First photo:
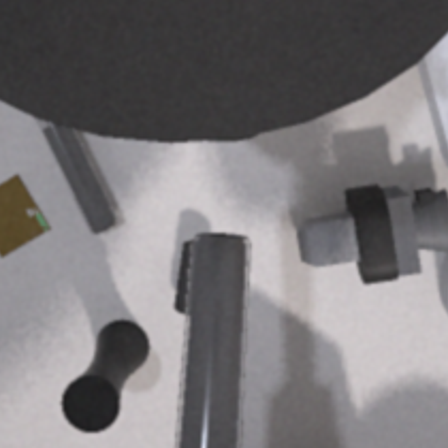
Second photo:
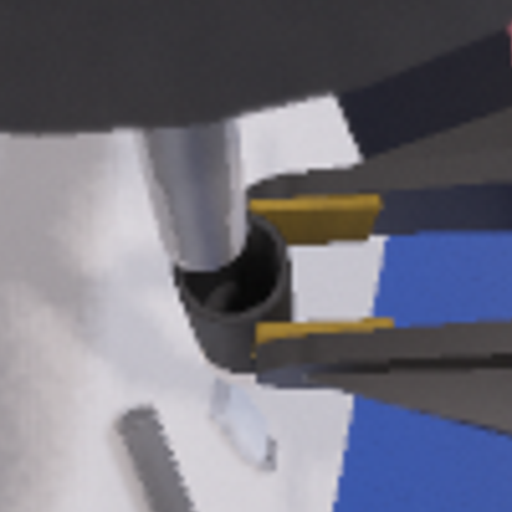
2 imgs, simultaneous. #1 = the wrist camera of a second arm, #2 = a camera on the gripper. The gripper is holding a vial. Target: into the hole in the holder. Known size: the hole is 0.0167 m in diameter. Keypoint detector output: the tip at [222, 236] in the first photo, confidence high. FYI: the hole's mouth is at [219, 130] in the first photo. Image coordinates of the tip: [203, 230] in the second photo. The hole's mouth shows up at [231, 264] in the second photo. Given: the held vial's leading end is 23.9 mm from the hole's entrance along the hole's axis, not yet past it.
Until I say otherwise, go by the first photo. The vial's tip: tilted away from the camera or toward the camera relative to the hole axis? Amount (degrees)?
1 degree away

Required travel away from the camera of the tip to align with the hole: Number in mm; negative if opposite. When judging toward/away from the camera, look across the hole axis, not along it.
-2.8

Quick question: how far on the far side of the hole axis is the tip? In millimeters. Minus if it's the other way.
2.8

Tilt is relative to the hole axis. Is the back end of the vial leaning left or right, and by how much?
Left, 2°

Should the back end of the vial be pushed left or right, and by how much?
Right, 2°
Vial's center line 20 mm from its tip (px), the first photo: [215, 334]
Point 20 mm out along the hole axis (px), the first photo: [216, 217]
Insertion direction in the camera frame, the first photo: [0.01, -0.94, 0.35]
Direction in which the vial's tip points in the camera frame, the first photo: [0.04, -0.93, 0.37]
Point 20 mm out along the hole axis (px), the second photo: [223, 229]
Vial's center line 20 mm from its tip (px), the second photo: [195, 183]
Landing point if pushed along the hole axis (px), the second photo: [214, 272]
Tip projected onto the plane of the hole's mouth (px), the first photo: [225, 134]
